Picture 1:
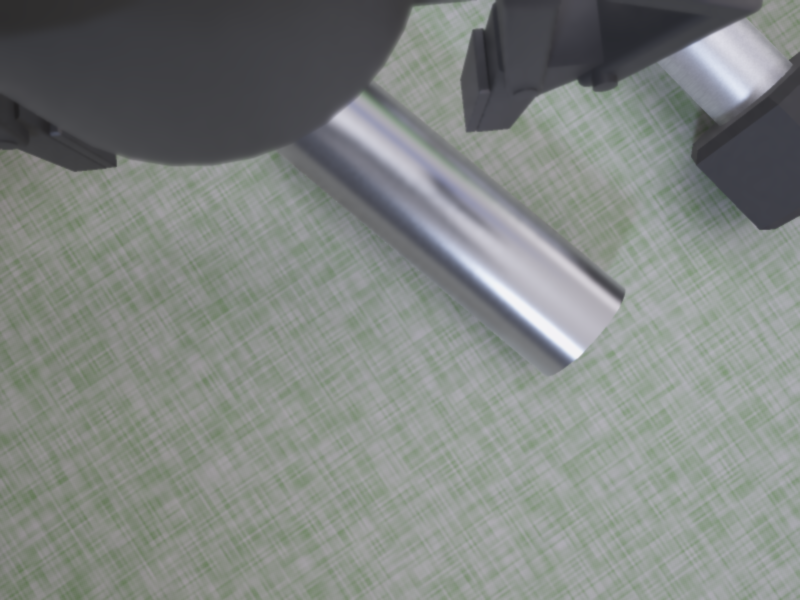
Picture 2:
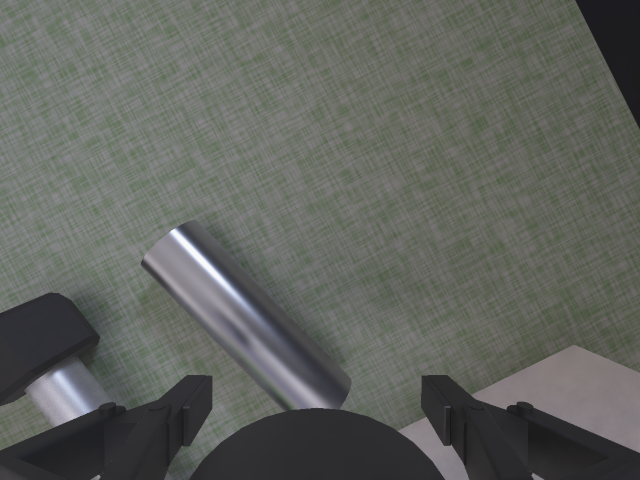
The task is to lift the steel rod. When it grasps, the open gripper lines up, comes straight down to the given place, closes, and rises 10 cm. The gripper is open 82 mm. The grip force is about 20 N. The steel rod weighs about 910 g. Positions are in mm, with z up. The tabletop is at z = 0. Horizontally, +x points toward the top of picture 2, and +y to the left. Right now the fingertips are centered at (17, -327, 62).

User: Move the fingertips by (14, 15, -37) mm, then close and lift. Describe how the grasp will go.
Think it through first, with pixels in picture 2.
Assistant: Open fingertips: (205, 328) and (367, 328)
Their height above the table: 25 mm
Way in: a finger hits the steel rod at (199, 320).
Answer: A finger hits the steel rod on the way in.

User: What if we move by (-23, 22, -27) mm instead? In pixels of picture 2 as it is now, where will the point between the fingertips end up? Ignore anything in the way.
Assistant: (271, 414)

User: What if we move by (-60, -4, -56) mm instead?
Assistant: (324, 451)

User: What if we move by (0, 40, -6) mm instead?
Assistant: (218, 385)
